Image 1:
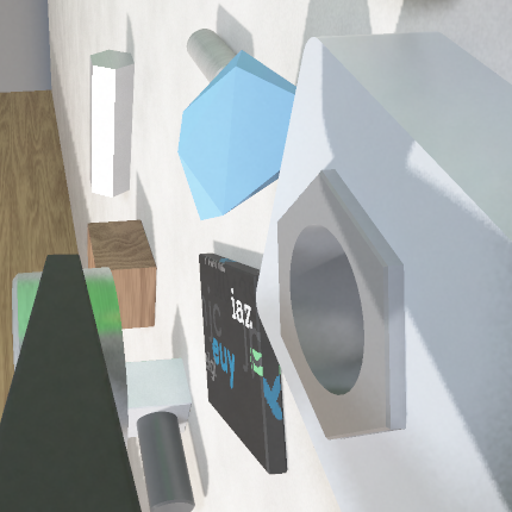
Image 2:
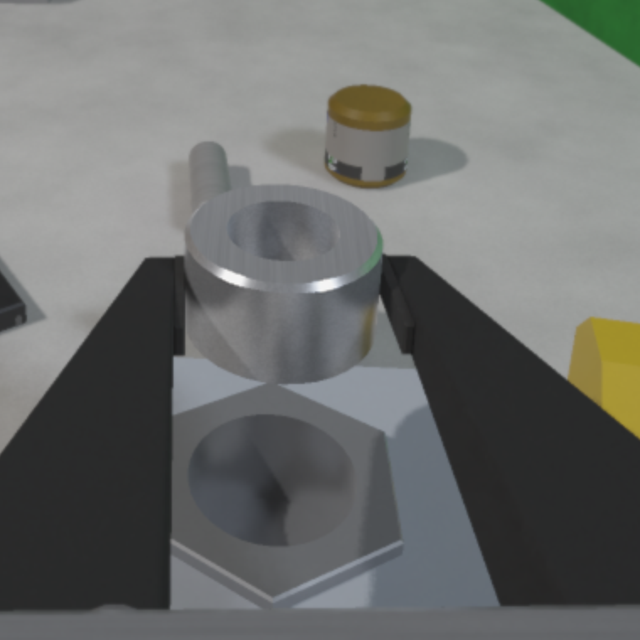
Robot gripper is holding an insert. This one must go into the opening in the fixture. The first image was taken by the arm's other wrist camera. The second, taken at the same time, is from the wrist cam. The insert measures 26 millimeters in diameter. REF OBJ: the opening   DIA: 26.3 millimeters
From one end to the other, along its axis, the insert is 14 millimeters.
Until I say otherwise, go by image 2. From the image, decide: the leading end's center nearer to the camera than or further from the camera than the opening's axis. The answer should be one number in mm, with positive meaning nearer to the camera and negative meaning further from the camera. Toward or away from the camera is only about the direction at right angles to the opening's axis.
6.4
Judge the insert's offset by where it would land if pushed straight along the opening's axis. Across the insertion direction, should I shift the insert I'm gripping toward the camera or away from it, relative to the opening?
I should shift it away from the camera.
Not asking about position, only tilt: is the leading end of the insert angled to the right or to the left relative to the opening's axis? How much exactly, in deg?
0°
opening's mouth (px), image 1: [322, 307]
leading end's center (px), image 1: [114, 356]
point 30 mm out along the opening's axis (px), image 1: [133, 321]
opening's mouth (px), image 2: [271, 474]
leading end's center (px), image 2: [279, 319]
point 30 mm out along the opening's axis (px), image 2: [278, 313]
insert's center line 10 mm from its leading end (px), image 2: [282, 256]
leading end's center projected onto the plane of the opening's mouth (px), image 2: [272, 508]
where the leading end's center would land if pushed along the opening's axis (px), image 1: [339, 339]
